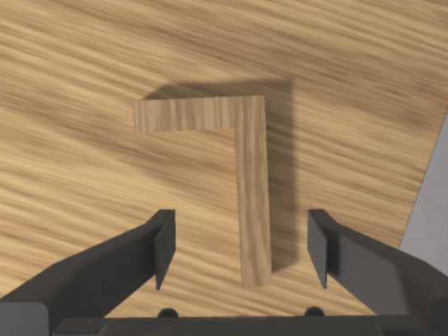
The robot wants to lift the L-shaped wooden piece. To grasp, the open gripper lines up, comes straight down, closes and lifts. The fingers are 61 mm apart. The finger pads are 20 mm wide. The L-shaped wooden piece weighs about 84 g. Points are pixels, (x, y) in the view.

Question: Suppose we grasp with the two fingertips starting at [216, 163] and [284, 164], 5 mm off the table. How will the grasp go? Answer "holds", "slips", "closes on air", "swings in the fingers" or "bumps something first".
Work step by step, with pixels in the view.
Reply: Way in: clear.
The fingers overlap it by 16 mm from their tips.
Width at the pads: 27 mm
Once gripped, the pads press on it head-on.
Weight: about 84 g
Center of mass: [230, 165], 18 mm horizontally from the middle of where it's gripped
The pads can hold that.
Answer: holds
